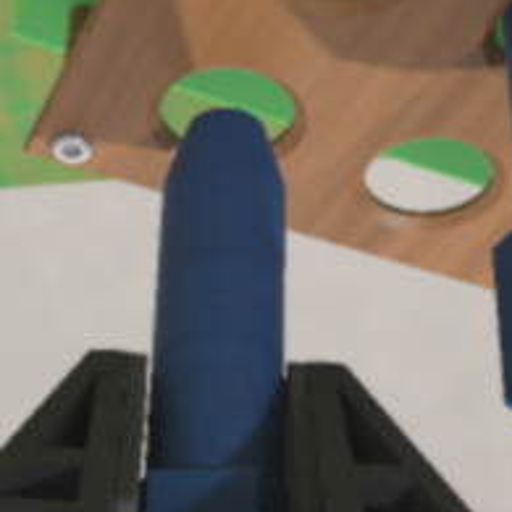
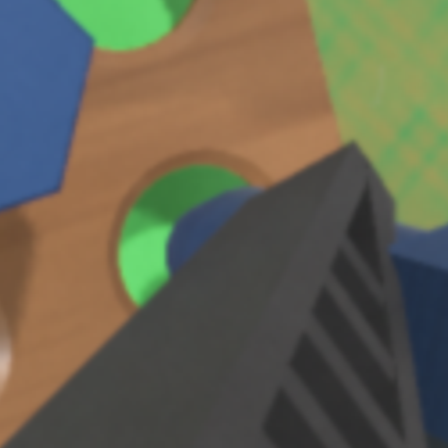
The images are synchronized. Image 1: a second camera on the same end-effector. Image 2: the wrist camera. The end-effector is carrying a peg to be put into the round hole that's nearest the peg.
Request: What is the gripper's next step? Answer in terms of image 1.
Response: It's lined up and straight, so push it straight in.

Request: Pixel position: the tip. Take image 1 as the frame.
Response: [226, 133]

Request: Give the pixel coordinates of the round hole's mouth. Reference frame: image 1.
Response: [226, 121]

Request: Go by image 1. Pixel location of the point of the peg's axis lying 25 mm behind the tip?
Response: [220, 287]

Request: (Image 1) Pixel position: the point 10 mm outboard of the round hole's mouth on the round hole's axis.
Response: [224, 179]

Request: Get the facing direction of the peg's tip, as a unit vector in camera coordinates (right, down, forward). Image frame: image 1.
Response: [0.03, -0.86, 0.51]

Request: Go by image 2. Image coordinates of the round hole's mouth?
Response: [203, 250]

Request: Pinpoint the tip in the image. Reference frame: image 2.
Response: [211, 252]

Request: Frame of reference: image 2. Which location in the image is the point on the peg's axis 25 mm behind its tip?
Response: [310, 287]

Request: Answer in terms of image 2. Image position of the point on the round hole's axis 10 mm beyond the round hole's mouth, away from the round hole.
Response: [240, 263]

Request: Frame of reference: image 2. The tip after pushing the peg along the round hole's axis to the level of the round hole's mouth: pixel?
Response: [204, 250]

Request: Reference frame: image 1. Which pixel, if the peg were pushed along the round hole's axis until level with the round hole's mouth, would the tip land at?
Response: [226, 121]
